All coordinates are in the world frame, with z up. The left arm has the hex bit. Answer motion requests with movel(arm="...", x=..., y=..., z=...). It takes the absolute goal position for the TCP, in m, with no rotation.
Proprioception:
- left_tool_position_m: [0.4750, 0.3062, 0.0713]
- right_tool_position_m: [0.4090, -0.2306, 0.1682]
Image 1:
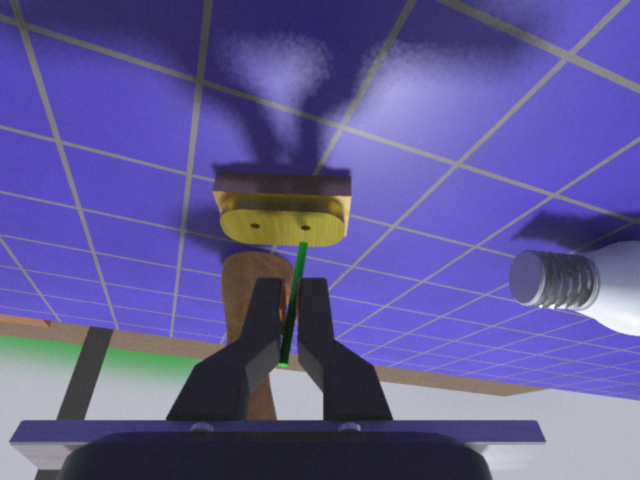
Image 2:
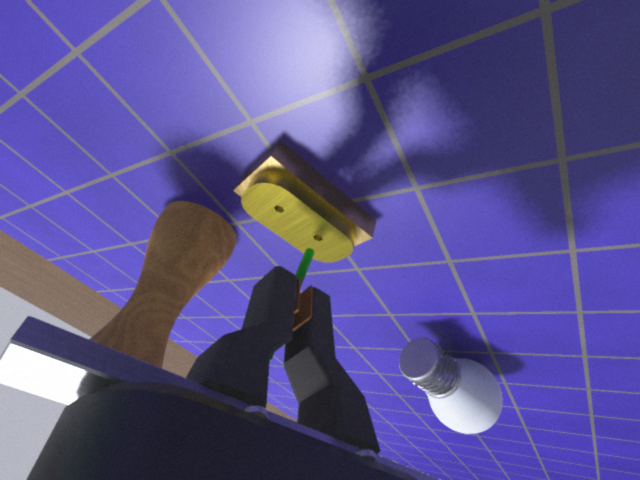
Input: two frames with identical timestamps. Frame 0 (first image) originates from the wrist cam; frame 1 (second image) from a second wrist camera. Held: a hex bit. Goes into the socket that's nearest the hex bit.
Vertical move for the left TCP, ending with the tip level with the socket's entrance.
movel(arm="left", x=0.4750, y=0.3062, z=0.0650)
